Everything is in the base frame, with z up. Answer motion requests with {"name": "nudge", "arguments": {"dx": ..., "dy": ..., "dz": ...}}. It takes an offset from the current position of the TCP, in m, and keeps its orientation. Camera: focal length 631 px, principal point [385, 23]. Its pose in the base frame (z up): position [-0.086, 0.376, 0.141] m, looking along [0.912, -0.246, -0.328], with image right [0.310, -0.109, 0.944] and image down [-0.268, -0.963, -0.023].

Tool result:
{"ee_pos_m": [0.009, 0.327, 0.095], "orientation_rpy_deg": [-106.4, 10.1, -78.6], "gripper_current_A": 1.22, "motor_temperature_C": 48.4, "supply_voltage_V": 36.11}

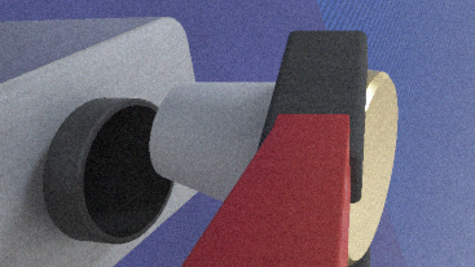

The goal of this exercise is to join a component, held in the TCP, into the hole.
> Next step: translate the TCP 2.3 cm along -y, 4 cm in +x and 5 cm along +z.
{"name": "nudge", "arguments": {"dx": 0.040, "dy": -0.023, "dz": 0.050}}

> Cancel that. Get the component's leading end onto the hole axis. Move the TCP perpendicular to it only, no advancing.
{"name": "nudge", "arguments": {"dx": -0.005, "dy": -0.006, "dz": 0.000}}
